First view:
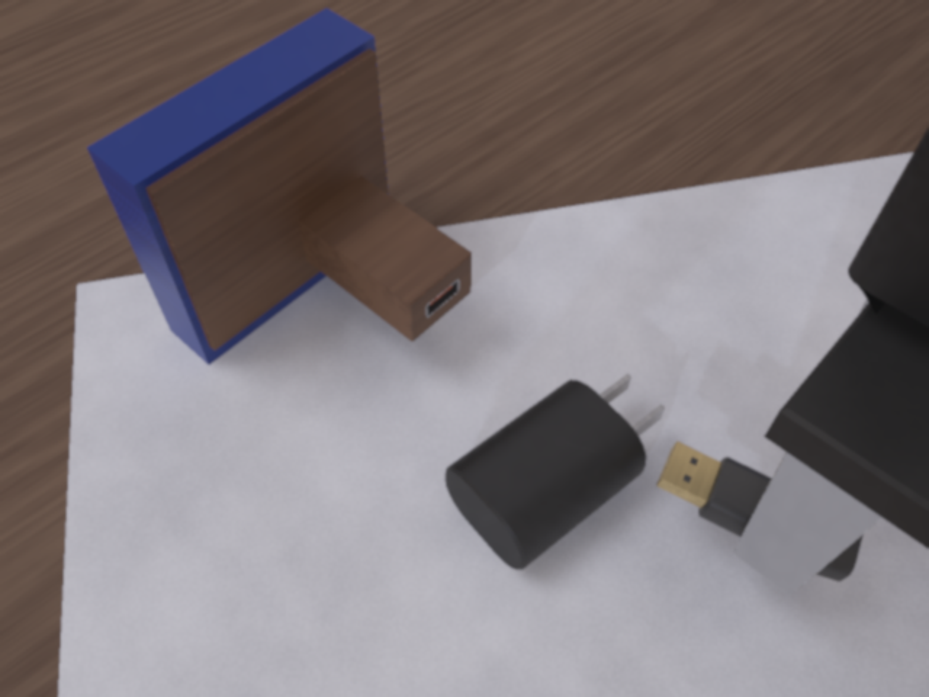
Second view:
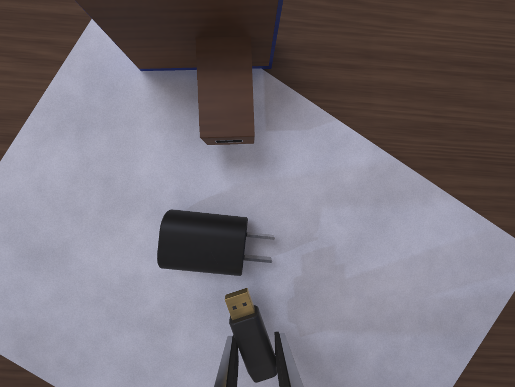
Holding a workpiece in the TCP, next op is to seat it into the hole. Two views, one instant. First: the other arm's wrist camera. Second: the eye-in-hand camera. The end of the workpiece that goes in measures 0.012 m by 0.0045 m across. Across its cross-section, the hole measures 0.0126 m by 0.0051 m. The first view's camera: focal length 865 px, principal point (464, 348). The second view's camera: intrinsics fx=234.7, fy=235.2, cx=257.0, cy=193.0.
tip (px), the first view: (666, 462)
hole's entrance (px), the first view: (442, 298)
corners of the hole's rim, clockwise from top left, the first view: (426, 305), (458, 279), (458, 291), (427, 317)
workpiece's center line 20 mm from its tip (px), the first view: (741, 500)
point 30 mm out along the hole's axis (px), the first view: (524, 358)
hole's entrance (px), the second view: (229, 141)
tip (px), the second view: (236, 293)
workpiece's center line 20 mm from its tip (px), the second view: (248, 327)
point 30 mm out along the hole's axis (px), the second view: (231, 202)
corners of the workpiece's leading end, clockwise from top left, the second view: (225, 294), (247, 287), (247, 292), (224, 299)
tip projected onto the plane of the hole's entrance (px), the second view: (229, 141)
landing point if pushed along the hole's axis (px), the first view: (443, 299)
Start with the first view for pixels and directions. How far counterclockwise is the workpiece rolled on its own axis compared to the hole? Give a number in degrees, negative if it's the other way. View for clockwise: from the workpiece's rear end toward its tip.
0
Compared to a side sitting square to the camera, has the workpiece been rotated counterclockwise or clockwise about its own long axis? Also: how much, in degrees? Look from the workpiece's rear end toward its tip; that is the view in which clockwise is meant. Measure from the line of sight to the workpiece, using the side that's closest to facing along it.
30° clockwise
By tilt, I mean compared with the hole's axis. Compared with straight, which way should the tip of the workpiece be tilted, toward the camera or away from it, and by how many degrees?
Away from the camera, 14°
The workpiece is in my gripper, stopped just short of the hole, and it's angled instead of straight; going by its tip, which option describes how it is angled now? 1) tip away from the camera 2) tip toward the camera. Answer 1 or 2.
2
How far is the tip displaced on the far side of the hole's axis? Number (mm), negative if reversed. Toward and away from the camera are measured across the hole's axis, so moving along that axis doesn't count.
0.9
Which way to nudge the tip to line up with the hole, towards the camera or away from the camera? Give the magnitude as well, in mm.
0.9 mm towards
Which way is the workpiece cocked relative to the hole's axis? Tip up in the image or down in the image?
down
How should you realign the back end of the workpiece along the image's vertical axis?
Tilt it down
